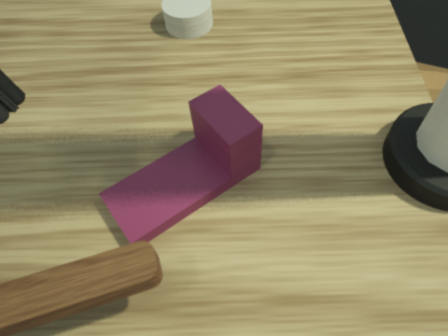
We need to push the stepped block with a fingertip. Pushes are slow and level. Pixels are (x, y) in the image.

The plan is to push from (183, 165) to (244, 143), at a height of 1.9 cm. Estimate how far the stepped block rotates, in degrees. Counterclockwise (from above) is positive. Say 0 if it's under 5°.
0
